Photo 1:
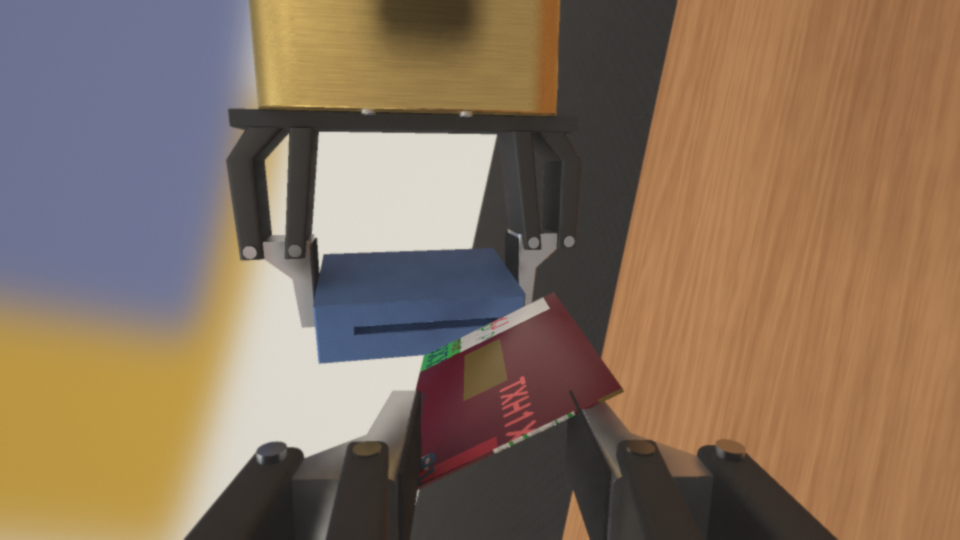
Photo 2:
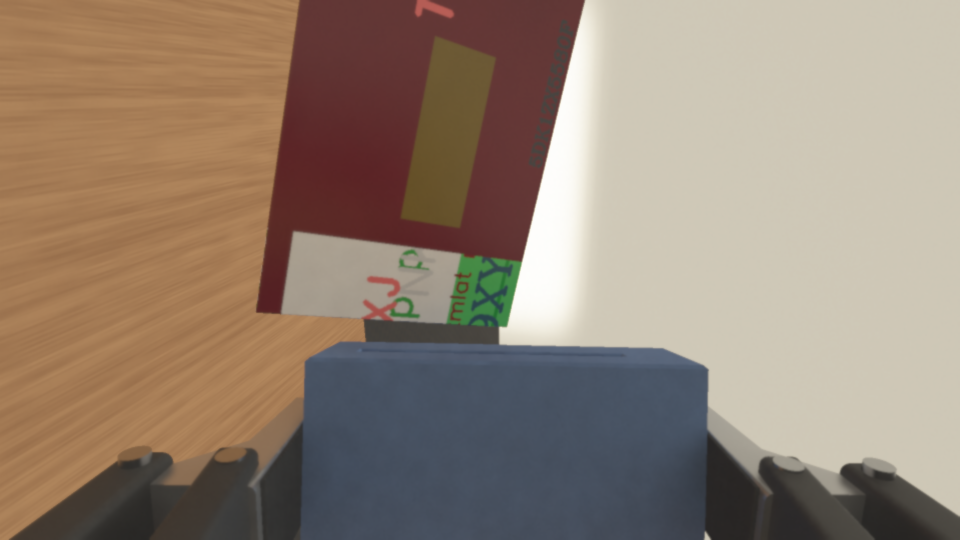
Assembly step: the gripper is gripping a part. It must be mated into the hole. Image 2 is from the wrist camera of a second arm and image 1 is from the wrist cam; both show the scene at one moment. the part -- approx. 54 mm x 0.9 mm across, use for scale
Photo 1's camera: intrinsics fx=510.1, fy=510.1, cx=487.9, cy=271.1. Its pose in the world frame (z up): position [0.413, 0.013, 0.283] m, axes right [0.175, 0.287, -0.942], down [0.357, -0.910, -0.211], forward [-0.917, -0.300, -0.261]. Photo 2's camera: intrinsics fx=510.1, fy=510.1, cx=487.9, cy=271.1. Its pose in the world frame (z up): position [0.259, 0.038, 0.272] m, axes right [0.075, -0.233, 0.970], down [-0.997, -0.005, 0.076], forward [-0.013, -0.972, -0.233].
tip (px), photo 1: [488, 325]
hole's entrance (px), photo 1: [431, 326]
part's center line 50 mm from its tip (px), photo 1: [495, 378]
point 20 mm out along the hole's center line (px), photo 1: [439, 353]
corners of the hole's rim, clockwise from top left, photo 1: [354, 327], [504, 317], [504, 324], [354, 335]
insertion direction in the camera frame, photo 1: [-0.22, -0.37, 0.90]
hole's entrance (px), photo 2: [492, 352]
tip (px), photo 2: [396, 320]
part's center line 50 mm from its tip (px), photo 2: [444, 74]
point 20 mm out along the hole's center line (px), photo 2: [494, 259]
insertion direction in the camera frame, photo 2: [-0.02, 1.00, 0.00]
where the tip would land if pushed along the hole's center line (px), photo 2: [395, 352]
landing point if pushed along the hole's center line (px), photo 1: [484, 317]

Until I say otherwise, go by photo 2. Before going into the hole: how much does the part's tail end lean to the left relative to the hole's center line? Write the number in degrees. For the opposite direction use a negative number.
-10

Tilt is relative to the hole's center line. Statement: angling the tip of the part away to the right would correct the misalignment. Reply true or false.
true

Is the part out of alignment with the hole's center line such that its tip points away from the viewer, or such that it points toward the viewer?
away

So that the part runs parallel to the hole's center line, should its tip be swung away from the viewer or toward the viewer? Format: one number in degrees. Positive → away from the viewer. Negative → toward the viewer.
-12

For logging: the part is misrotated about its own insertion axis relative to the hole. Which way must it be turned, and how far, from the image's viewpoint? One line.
clockwise 27 degrees

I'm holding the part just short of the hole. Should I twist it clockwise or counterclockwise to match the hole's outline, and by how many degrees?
Clockwise, 27 degrees.

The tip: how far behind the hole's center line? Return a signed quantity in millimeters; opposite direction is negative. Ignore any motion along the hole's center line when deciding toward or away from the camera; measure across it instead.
-1.0

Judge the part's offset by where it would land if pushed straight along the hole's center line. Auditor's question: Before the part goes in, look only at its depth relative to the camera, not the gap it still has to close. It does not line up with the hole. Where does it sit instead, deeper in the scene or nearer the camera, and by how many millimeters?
Nearer the camera, 1.0 mm

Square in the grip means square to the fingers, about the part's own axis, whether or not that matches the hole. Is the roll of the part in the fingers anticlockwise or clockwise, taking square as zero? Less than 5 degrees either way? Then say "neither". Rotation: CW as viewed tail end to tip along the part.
anticlockwise
